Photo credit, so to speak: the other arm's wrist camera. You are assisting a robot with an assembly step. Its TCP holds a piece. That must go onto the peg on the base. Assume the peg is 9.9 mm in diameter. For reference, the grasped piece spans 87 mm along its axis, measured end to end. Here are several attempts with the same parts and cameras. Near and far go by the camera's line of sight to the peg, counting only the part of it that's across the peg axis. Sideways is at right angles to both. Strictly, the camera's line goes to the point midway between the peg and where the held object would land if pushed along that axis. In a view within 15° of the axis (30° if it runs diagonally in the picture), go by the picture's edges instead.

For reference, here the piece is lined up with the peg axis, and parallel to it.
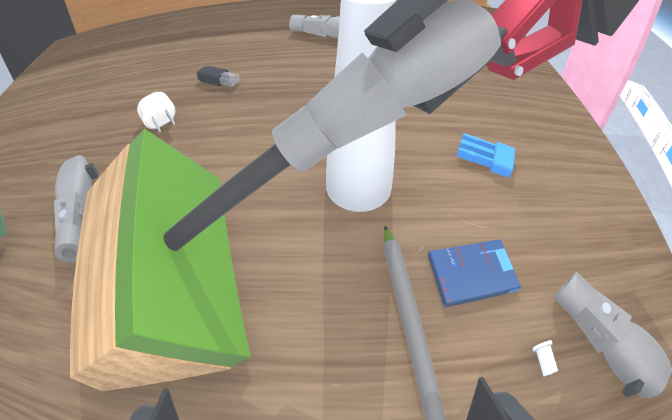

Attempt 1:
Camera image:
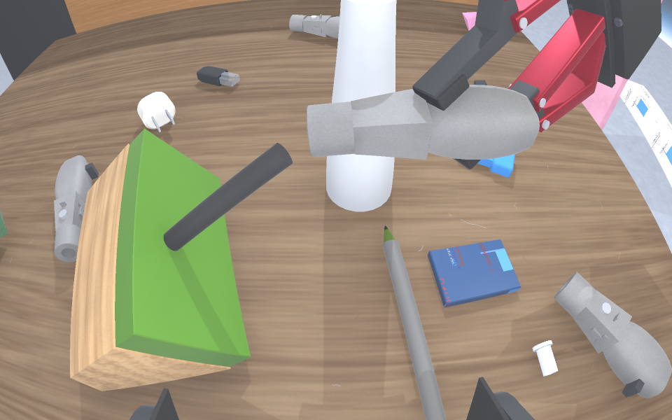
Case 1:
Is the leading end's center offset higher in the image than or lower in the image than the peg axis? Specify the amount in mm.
higher, 1.1 mm
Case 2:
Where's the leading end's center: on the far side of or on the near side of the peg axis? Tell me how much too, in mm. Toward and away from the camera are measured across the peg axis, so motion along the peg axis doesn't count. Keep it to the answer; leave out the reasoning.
far side, 3.4 mm
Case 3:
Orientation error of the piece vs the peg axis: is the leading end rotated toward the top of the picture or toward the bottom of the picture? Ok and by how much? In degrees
up, 30°
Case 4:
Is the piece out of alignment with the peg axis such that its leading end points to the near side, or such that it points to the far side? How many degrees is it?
near side, 4°
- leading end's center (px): x=310, y=131
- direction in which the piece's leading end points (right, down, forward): [-1.00, 0.07, 0.05]

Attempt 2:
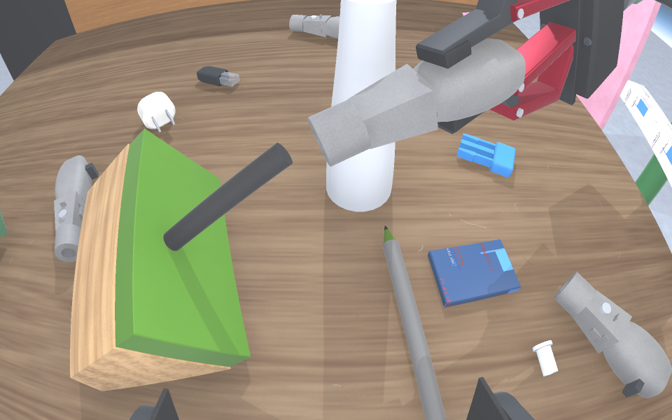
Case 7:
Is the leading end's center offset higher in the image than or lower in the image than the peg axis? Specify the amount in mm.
lower, 4.1 mm
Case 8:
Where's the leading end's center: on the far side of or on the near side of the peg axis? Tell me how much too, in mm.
near side, 2.3 mm
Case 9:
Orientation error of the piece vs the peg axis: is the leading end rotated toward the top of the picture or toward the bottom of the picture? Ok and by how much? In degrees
up, 10°
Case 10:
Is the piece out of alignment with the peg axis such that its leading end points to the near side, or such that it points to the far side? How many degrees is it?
near side, 14°
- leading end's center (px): x=318, y=142
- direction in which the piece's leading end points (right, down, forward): [-0.90, 0.43, -0.02]

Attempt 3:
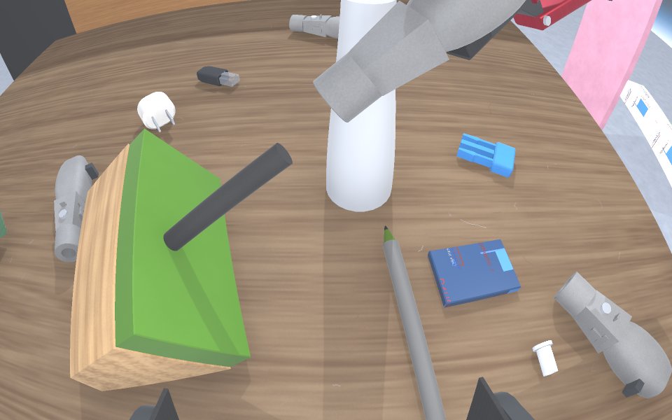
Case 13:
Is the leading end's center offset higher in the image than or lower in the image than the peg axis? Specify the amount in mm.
higher, 5.5 mm
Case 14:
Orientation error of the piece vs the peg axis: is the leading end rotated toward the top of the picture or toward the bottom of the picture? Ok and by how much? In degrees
down, 4°
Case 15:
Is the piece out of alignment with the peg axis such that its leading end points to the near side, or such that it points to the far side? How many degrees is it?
far side, 1°
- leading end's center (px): x=330, y=102
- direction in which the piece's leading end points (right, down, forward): [-0.77, 0.57, 0.28]

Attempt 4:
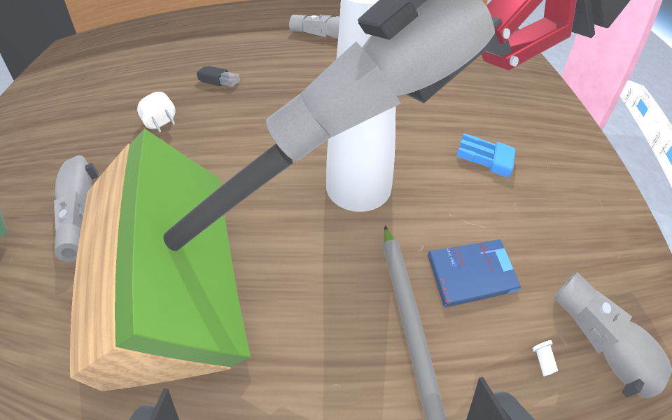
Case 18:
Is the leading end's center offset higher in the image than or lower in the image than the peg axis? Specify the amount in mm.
higher, 4.6 mm
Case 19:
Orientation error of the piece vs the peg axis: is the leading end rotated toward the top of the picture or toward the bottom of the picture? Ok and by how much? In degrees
0°
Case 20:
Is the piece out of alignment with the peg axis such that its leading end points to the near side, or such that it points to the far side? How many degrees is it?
0°
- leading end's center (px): x=282, y=139
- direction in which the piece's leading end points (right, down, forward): [-0.81, 0.53, 0.25]

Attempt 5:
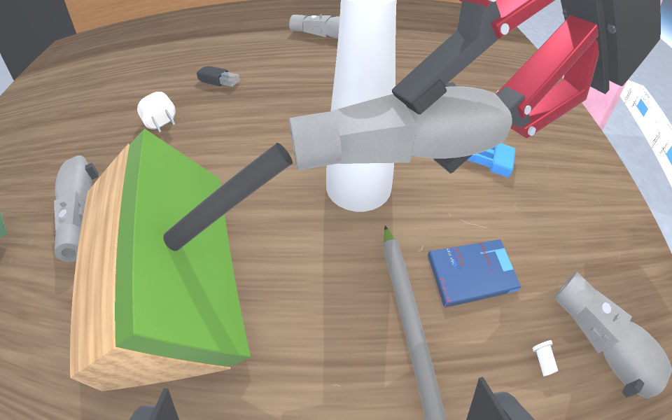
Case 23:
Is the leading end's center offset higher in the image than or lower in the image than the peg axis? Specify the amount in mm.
higher, 0.8 mm
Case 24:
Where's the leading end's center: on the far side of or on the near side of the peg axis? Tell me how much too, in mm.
near side, 1.0 mm
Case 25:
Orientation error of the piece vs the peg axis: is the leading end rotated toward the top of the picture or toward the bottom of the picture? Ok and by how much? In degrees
up, 26°
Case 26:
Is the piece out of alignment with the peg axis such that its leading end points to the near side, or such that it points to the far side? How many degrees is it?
near side, 16°
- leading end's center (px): x=293, y=144
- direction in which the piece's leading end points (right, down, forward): [-0.98, 0.18, -0.12]

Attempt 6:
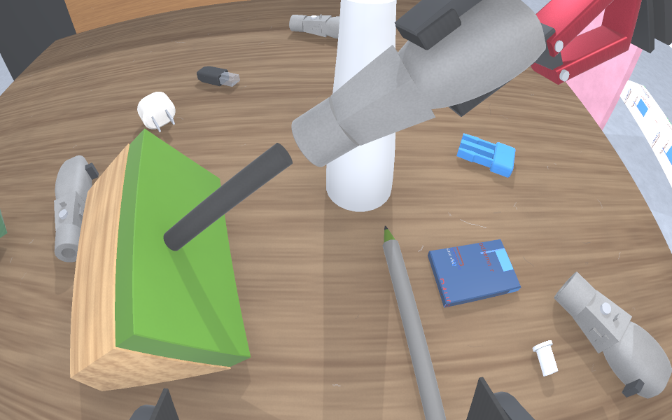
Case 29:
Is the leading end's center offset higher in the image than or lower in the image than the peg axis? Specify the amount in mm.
lower, 2.2 mm
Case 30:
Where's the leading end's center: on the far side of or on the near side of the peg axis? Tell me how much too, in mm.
near side, 3.7 mm
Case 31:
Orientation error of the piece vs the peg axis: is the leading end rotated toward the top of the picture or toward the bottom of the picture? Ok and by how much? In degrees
up, 3°
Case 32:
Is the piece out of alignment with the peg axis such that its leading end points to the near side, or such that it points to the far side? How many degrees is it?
far side, 9°
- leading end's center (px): x=308, y=143
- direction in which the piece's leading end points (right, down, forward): [-0.82, 0.42, 0.39]

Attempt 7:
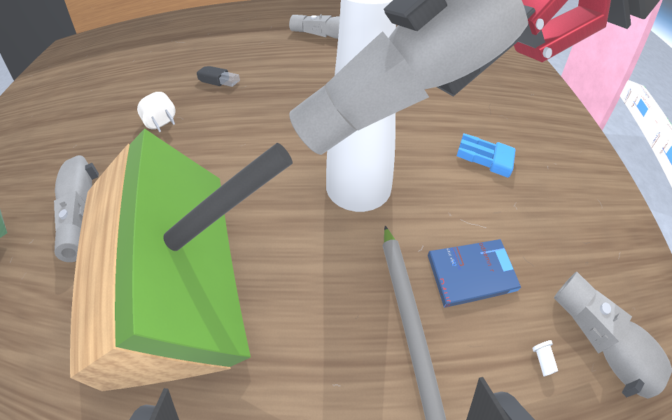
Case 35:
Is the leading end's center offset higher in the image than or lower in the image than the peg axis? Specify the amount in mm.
higher, 1.4 mm
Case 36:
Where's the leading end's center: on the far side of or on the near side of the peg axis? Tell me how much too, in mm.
near side, 0.9 mm
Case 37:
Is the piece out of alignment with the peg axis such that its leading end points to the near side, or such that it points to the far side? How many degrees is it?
far side, 6°
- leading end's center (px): x=306, y=132
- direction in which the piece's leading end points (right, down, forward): [-0.80, 0.49, 0.35]
